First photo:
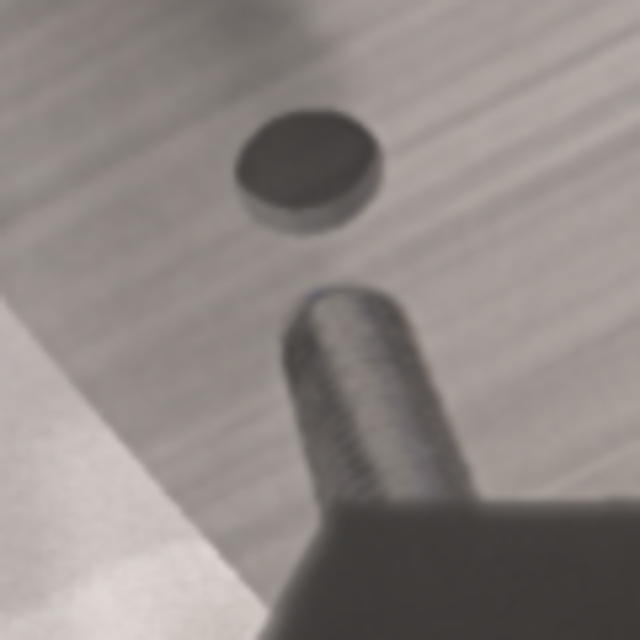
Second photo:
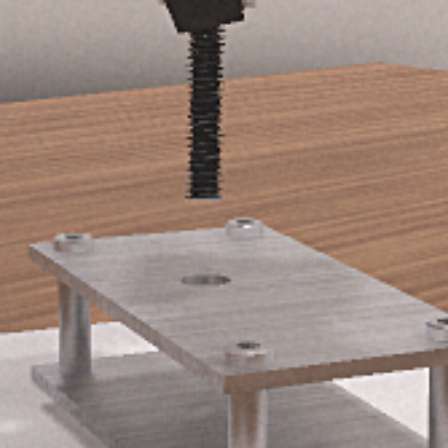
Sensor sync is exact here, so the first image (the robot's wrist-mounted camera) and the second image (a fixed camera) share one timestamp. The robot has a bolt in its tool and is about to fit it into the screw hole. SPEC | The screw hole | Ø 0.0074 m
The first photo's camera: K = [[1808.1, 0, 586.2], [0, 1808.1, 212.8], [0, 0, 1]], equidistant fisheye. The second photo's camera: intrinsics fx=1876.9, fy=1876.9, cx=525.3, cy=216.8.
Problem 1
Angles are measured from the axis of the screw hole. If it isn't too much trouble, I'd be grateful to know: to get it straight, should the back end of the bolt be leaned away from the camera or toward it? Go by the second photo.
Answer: Toward

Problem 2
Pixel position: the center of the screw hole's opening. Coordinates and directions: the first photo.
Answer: (309, 173)

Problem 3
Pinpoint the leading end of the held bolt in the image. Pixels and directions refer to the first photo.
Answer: (345, 337)

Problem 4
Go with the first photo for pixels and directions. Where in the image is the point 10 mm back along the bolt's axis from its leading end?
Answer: (386, 465)

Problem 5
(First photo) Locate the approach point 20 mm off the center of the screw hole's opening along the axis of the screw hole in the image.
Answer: (380, 450)

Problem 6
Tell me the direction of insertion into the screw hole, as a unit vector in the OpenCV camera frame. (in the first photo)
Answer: [-0.26, -0.56, 0.79]

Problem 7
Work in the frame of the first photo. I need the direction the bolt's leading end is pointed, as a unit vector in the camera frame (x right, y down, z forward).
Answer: [-0.27, -0.43, 0.86]

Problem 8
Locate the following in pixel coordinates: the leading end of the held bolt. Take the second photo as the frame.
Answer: (204, 199)

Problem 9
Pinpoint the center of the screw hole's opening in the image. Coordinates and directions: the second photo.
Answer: (205, 280)

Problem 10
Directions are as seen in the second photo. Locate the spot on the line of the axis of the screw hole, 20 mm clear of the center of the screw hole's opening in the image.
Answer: (205, 147)

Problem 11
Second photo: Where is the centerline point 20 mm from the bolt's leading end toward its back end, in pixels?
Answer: (206, 63)

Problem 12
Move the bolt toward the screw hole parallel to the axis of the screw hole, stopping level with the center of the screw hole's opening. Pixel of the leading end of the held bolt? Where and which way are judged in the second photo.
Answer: (204, 280)

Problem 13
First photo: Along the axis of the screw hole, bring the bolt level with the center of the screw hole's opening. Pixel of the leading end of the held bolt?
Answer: (306, 180)

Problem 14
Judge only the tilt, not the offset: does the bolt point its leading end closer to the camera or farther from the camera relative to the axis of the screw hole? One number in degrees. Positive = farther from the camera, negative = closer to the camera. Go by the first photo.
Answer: 8.8
